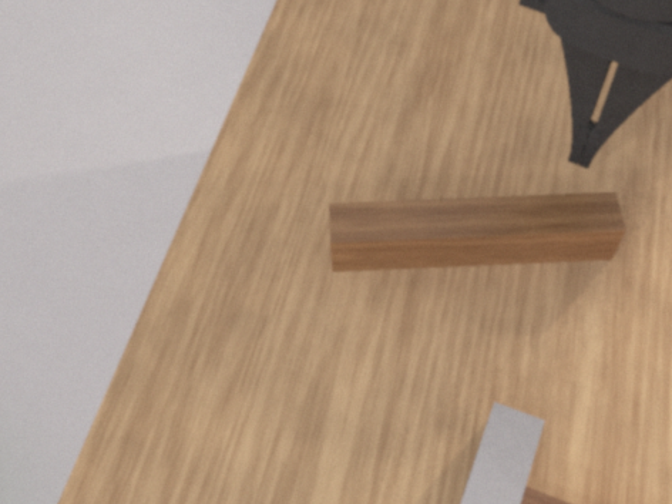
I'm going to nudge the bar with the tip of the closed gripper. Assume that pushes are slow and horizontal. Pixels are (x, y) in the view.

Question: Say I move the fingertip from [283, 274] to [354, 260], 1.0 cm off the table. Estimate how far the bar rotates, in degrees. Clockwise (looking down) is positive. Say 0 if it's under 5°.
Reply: 0

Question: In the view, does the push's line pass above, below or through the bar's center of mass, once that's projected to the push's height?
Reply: Through it

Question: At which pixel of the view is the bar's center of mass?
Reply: [473, 232]
